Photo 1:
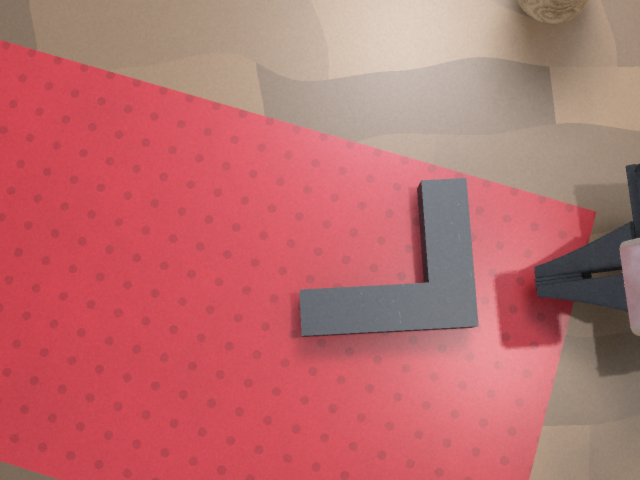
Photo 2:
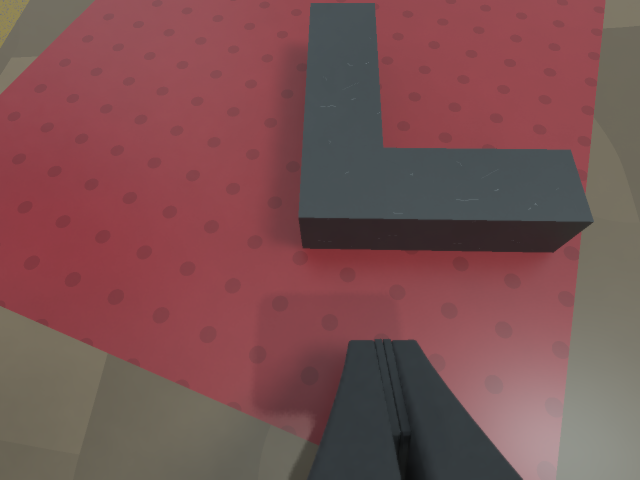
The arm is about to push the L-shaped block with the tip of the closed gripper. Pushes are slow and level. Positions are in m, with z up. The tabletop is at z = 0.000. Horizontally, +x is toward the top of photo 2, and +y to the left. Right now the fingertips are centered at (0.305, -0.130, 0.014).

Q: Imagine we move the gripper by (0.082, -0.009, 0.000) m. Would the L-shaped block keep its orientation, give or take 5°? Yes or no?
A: Yes

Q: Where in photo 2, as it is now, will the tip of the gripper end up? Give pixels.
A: (390, 125)

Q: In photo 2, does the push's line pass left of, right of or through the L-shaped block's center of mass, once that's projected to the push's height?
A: Through it
